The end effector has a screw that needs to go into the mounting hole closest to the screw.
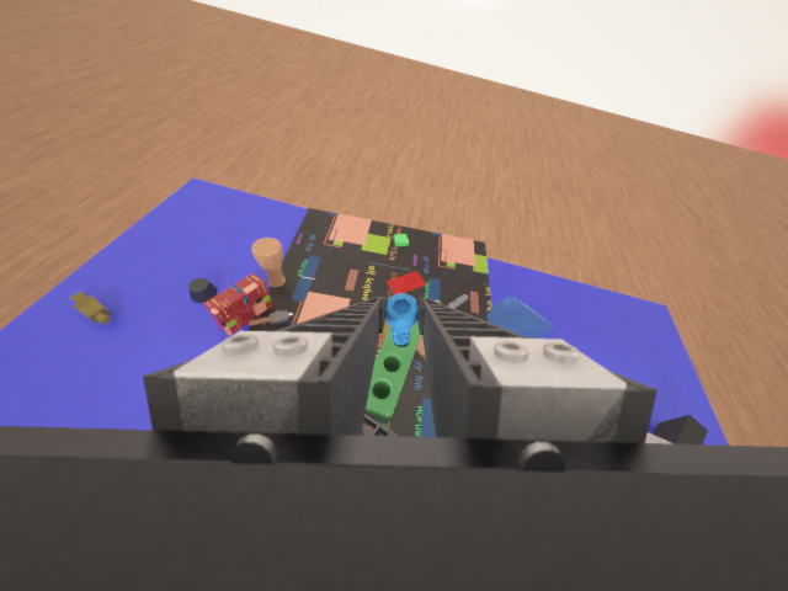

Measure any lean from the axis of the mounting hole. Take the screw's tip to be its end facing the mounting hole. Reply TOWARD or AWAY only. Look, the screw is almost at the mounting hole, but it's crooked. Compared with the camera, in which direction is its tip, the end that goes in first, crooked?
AWAY

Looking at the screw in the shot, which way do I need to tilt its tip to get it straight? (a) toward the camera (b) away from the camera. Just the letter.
a

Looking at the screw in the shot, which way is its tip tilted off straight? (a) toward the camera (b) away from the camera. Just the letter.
b

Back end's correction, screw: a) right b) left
a

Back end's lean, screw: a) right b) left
b
